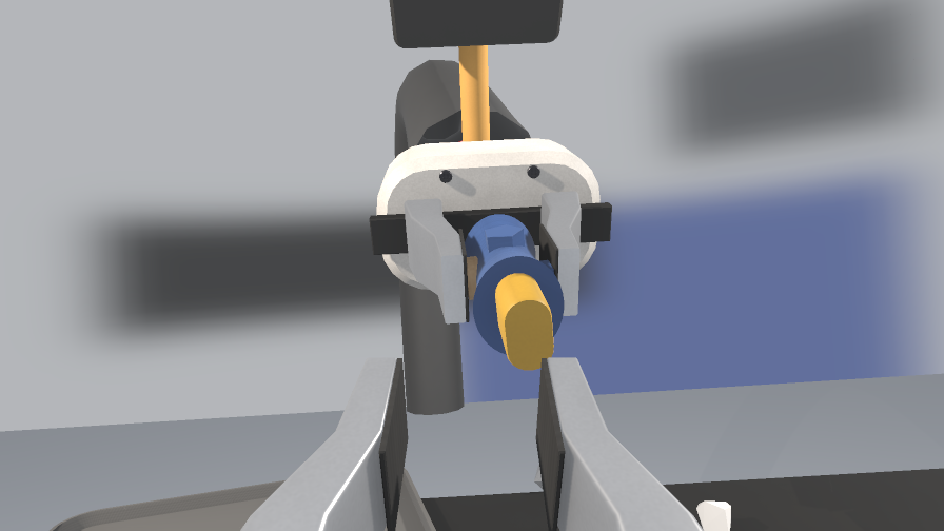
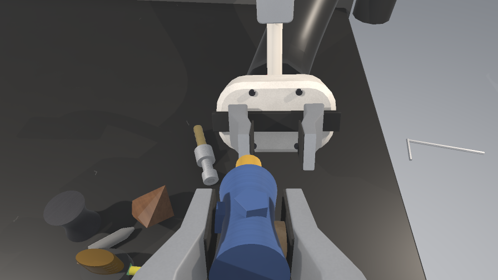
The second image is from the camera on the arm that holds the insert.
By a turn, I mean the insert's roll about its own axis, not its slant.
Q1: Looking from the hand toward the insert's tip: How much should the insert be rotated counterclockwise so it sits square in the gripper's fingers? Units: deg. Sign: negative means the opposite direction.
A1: 5
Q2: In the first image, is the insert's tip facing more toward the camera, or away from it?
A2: Toward
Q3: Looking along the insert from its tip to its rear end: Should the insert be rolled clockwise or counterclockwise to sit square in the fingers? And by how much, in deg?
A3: Clockwise, 5°
